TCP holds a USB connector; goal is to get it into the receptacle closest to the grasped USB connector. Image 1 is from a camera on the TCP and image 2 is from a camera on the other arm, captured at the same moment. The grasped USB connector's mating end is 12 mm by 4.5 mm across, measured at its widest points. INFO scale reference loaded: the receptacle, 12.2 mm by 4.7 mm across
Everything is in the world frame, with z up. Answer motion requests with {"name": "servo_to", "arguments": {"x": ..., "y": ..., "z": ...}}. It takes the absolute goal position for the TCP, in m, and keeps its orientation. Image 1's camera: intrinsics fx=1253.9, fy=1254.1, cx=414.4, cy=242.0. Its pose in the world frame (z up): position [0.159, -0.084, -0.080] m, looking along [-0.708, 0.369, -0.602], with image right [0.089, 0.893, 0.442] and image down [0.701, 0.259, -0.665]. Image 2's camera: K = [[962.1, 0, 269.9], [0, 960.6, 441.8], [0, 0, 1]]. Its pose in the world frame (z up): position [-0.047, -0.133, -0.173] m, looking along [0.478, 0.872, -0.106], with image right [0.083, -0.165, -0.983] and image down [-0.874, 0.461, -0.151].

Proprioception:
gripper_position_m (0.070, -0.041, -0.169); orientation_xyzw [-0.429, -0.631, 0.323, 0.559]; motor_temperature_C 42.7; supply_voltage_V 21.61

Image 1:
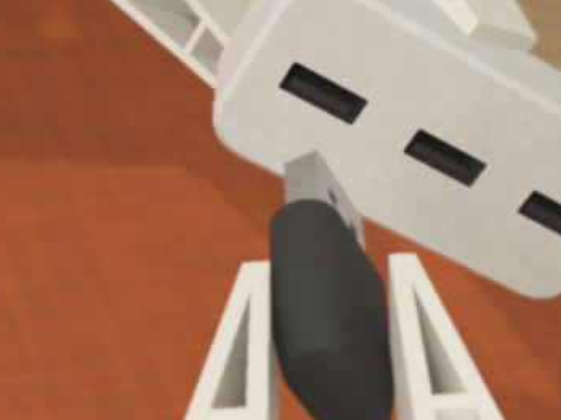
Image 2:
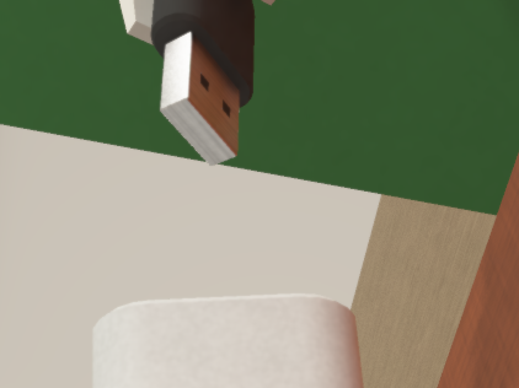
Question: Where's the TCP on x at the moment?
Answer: 0.070
